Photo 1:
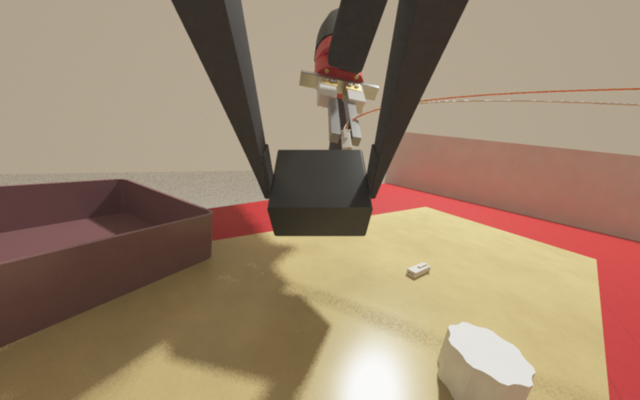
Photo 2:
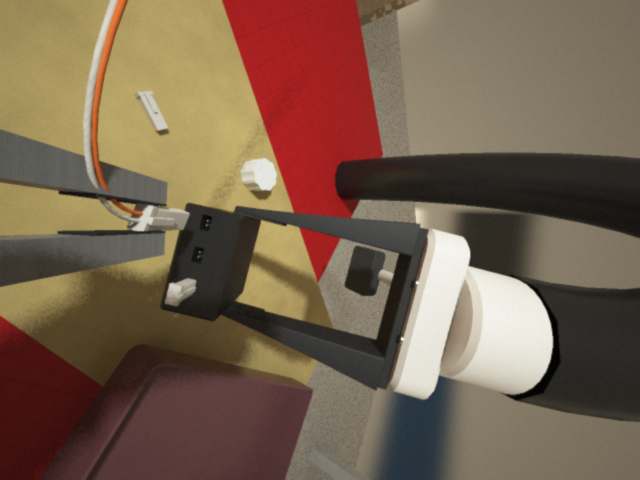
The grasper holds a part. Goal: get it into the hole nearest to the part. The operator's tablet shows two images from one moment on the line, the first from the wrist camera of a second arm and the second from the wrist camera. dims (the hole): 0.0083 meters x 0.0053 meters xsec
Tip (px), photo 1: [347, 150]
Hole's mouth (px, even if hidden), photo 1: [348, 165]
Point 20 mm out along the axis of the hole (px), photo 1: [346, 149]
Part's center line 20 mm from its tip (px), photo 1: [345, 135]
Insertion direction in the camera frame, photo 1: [0.00, 0.76, -0.64]
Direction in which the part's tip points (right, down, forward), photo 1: [0.00, 0.76, -0.64]
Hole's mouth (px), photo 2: [205, 223]
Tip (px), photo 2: [181, 219]
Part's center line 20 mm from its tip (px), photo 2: [149, 217]
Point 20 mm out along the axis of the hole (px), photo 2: [185, 222]
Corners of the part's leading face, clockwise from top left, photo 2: [179, 208], [190, 213], [183, 230], [172, 225]
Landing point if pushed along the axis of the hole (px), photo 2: [203, 220]
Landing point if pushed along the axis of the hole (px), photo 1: [349, 167]
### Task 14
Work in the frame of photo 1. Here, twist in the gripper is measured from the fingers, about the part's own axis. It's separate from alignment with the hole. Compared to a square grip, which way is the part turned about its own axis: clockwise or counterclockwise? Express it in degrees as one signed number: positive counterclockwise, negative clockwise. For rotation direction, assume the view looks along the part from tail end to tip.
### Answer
-19
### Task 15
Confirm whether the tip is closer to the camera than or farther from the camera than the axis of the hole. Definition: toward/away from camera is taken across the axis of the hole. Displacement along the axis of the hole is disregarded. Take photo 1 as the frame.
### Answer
Farther
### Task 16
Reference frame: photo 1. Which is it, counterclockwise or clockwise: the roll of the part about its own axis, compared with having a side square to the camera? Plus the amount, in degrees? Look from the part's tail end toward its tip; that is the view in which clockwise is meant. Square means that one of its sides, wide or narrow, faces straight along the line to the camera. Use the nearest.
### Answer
Can't tell exactly from this view: probably between 4° clockwise and 26° counterclockwise. I'd look again from closer, or from another side.
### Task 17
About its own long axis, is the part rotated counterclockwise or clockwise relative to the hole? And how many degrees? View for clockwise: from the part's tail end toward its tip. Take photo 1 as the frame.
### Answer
Clockwise, 8°
